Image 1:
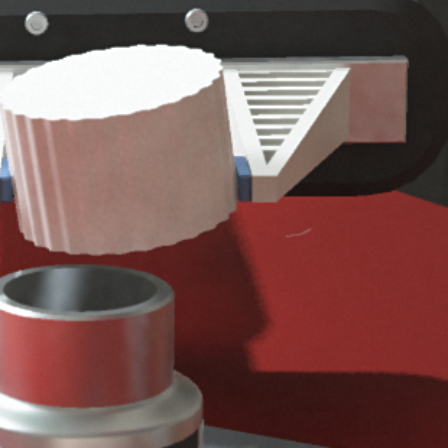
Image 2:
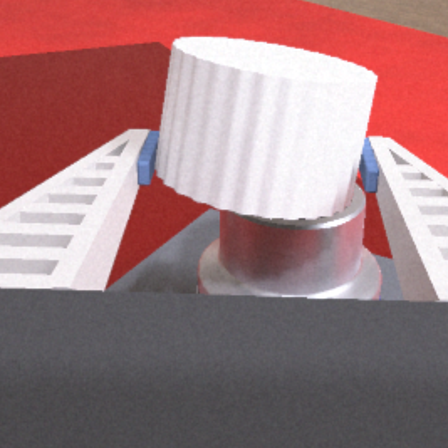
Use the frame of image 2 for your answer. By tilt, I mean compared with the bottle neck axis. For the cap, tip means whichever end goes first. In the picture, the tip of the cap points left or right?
left
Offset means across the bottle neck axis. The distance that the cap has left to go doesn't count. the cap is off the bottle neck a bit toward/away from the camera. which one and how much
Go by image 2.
toward, 15.8 mm
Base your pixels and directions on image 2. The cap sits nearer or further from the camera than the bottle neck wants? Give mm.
Nearer, 15.8 mm.
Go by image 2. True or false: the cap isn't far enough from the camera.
True
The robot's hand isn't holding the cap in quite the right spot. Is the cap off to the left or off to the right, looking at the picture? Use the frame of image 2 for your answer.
It's off to the left.
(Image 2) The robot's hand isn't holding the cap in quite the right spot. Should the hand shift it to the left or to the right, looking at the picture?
It should shift it to the right.
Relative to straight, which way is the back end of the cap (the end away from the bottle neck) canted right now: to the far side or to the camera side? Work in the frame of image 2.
Far side
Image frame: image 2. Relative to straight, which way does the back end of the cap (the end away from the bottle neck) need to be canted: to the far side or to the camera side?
Camera side
